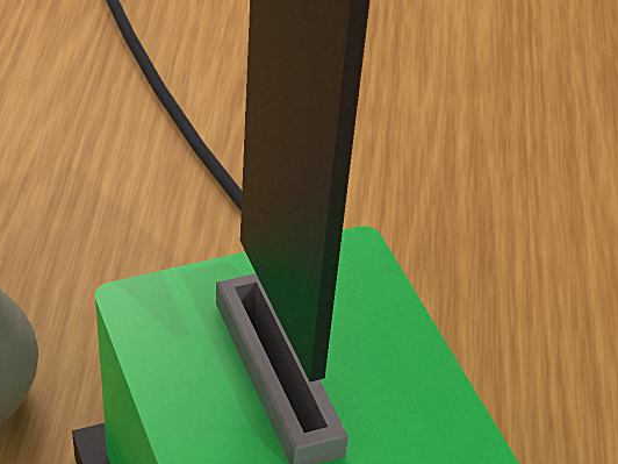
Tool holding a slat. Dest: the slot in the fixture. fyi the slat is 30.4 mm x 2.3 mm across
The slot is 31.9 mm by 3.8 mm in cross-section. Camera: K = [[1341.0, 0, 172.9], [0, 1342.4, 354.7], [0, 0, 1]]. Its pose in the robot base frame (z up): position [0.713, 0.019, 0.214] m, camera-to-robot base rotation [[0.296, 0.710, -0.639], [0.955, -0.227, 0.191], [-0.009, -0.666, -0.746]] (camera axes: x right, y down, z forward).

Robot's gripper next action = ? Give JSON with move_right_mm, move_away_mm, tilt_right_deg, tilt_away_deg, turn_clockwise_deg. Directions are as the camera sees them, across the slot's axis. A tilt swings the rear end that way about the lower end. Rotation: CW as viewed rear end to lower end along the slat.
{"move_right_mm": 0.3, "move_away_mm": 0.4, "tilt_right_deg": 0, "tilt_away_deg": 0, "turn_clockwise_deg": 0}
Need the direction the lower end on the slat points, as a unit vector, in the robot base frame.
[-0.01, 0.00, -1.00]
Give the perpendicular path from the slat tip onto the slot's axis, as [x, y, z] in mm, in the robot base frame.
[-0.3, 0.5, 0.0]
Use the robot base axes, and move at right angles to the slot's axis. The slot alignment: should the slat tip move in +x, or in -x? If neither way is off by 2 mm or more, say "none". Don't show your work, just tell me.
none
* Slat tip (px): (280, 307)
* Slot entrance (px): (279, 353)
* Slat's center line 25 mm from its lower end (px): (290, 180)
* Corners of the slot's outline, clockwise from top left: (234, 287), (256, 281), (328, 426), (304, 433)
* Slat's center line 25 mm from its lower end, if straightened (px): (289, 180)
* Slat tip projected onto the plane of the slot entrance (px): (276, 355)
